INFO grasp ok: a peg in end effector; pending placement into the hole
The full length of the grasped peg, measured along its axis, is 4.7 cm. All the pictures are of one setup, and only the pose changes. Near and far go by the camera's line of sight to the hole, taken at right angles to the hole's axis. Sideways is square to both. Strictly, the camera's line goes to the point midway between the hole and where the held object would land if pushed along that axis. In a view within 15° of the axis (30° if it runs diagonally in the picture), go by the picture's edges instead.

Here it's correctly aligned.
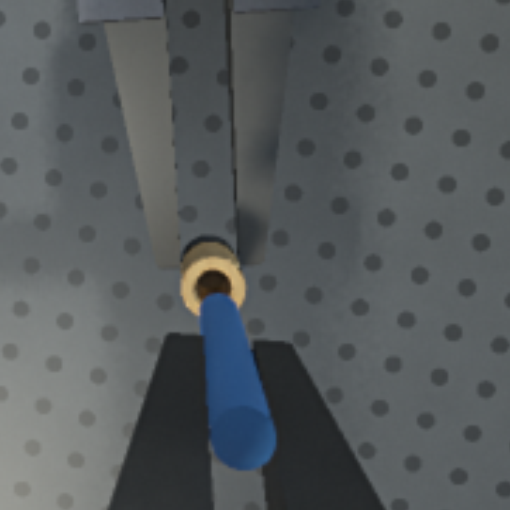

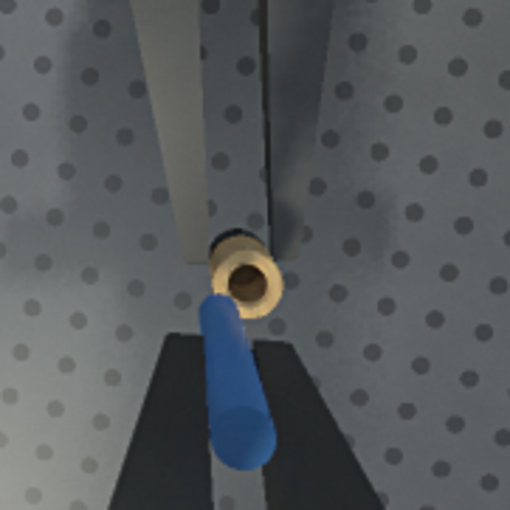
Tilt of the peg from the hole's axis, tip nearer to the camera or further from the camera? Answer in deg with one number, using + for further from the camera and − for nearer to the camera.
0.0
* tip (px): (218, 313)

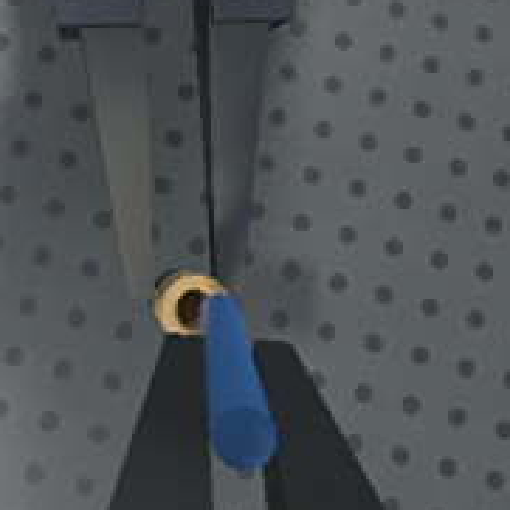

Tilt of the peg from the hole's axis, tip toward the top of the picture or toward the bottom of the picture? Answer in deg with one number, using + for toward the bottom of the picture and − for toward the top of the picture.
-11.4
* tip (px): (218, 313)

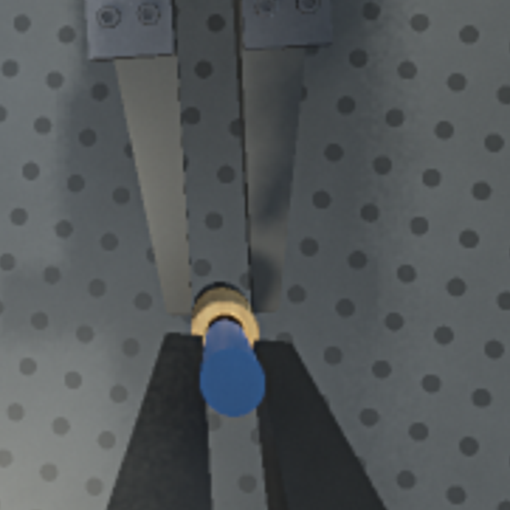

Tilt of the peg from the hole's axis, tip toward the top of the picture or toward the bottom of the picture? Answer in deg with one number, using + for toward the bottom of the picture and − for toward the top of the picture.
7.6
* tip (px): (225, 341)

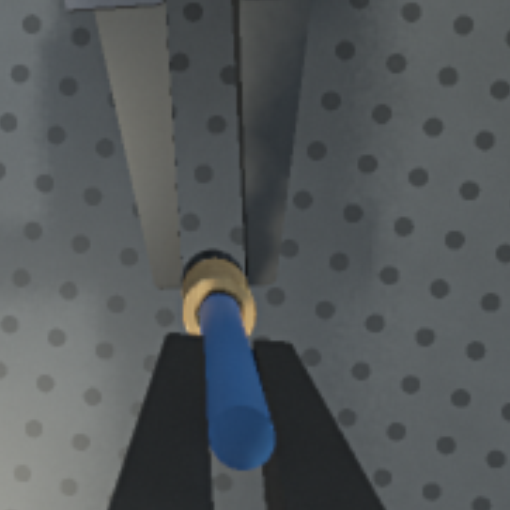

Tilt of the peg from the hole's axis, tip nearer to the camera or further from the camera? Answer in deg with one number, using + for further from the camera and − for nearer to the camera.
0.1
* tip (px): (219, 313)

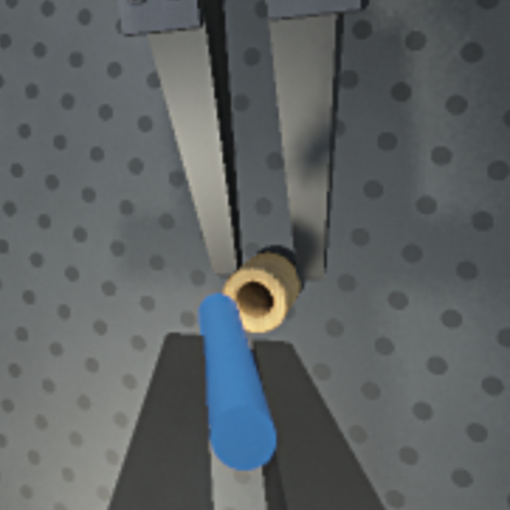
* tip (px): (218, 313)

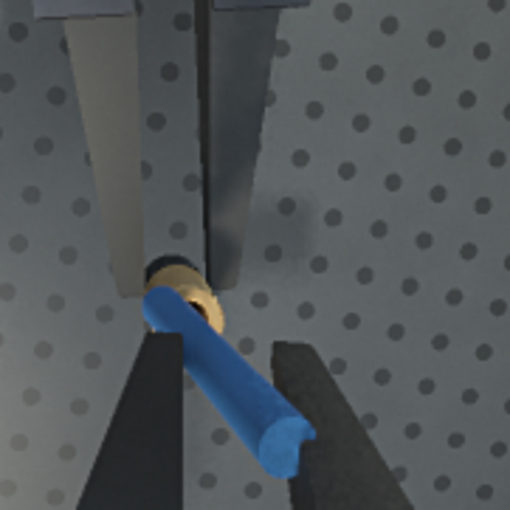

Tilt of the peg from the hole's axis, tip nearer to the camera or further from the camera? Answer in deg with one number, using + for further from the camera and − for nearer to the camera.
-6.5
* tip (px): (161, 305)

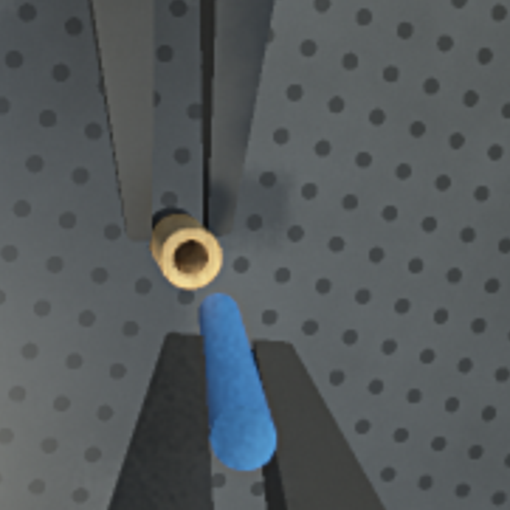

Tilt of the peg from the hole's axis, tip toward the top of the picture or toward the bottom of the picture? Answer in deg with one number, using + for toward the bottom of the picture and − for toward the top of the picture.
1.9
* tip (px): (218, 313)
